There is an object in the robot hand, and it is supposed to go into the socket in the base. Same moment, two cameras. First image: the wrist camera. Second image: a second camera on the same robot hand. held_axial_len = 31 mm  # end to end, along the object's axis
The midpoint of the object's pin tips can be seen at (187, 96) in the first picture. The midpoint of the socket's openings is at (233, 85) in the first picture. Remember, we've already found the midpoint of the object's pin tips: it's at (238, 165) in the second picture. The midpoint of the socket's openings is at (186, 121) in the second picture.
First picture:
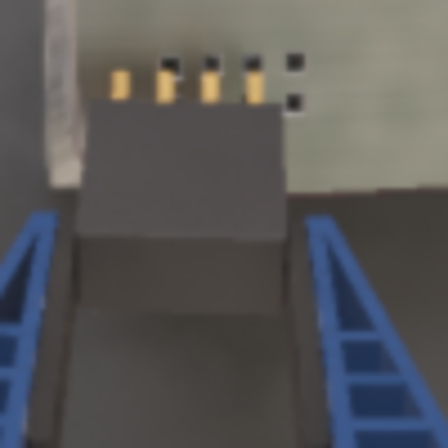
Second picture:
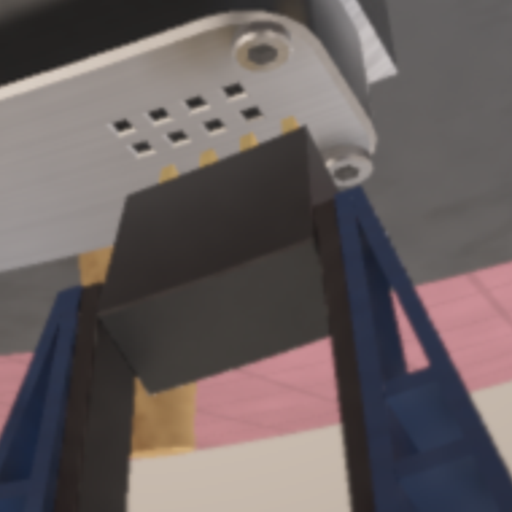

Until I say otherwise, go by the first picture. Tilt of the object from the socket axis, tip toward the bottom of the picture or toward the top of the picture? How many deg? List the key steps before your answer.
Tip at (187, 96)
30 mm back along its center line: (180, 270)
If it were straight, that would be at (222, 159)
The difference has a component of 117.7 px toward the bottom of the picture
At about 9.47 px/mm, that's 117.7 / 9.47 = 12.4 mm
Its rear end leans asin(12.4 / 30) = 24° that way, so its tip points toward the top of the picture
=> Up, 24 degrees
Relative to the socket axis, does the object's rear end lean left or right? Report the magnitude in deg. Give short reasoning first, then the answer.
Tip at (187, 96)
30 mm back along its center line: (180, 270)
If it were straight, that would be at (222, 159)
The difference has a component of 38.0 px left
At about 9.88 px/mm, that's 38.0 / 9.88 = 3.8 mm
Its rear end leans asin(3.8 / 30) = 7° that way, so its tip points right
=> Left, 7 degrees
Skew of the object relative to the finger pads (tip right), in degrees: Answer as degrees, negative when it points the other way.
1
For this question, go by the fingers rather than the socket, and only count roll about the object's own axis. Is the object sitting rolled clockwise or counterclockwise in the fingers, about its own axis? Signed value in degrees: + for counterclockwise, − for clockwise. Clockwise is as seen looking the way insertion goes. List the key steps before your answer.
Across its tip, its midline runs from (115, 94) to (260, 97)
Square in the fingers, that would run from (115, 94) to (260, 97)
So it's rolled about 0°
=> 0
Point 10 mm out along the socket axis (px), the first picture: (245, 103)
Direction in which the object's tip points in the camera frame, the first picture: [0.02, -0.46, 0.89]
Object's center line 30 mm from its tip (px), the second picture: (227, 319)
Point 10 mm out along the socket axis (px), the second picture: (185, 187)
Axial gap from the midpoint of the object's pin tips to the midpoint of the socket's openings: 8.4 mm
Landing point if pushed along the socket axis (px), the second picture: (236, 109)
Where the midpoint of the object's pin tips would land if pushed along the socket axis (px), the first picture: (180, 81)
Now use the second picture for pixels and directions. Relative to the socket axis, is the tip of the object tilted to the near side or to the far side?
Far side
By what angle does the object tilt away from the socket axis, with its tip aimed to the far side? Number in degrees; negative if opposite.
26
